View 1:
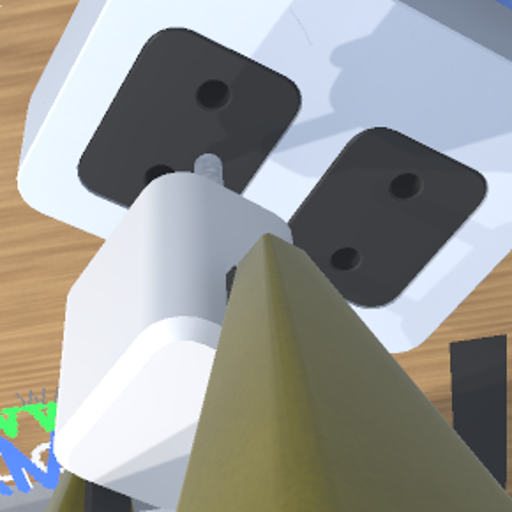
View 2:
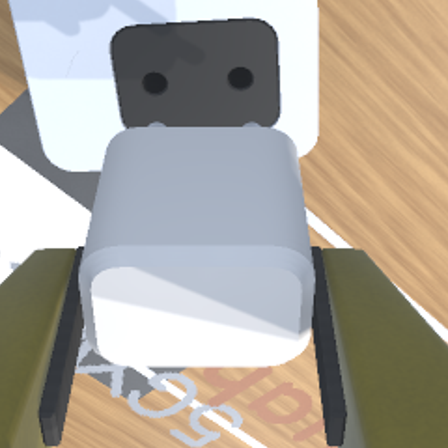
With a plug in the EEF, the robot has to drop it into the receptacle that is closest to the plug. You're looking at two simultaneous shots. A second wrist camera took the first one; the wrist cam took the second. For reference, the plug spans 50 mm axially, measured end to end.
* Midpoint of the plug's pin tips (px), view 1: x=176, y=205
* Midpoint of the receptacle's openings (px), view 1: x=186, y=138
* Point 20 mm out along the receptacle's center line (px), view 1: x=188, y=208
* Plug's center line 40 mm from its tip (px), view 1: x=177, y=379
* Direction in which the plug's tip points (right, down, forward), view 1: [0.00, -0.71, 0.70]
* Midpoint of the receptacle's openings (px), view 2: x=197, y=81
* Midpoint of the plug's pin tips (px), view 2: x=204, y=130
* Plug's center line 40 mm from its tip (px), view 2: x=198, y=271
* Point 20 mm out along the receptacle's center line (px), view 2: x=194, y=132
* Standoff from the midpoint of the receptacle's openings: 17.7 mm
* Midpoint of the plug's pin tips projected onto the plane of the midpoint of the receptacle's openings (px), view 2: x=206, y=85
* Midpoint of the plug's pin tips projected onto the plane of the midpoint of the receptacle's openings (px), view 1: x=175, y=144
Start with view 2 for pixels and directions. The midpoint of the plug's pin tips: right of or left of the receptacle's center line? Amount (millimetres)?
Right, 2.0 mm
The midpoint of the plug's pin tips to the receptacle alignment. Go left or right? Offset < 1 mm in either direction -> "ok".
Left
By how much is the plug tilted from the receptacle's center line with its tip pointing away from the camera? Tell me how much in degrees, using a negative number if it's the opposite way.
0.0
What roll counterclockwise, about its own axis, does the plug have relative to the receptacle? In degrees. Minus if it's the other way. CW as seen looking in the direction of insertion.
-3.9
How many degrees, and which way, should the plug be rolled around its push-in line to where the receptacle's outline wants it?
3.9° counterclockwise.
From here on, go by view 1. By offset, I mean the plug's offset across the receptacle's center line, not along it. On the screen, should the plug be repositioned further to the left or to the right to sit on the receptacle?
It should be repositioned further to the right.
